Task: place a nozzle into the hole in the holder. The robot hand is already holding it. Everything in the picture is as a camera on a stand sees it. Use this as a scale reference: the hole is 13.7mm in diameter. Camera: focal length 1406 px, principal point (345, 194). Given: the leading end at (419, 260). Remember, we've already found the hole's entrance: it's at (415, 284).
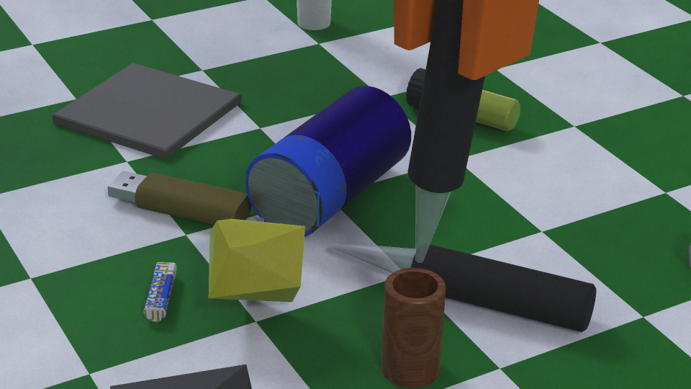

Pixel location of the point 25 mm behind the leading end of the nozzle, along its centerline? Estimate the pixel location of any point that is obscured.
(432, 192)
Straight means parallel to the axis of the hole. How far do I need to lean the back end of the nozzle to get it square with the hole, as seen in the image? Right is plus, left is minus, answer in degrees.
-6°
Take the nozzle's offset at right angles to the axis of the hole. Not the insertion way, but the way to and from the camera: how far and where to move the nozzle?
1.2 mm farther from the camera
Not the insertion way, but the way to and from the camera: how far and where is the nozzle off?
1.2 mm too close to the camera
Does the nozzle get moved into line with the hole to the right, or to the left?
left
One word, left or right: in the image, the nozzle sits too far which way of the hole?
right
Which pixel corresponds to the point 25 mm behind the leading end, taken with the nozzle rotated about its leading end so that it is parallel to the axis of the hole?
(423, 188)
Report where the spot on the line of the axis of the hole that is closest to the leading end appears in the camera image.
(416, 258)
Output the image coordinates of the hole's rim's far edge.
(415, 271)
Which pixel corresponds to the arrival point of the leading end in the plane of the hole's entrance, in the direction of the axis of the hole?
(418, 287)
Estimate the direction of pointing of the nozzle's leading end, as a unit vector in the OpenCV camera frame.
[-0.12, 0.80, 0.58]
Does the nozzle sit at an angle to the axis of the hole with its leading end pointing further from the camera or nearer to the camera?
further
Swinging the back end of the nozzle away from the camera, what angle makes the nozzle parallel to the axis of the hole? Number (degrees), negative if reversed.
3
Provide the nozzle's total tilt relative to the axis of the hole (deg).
7
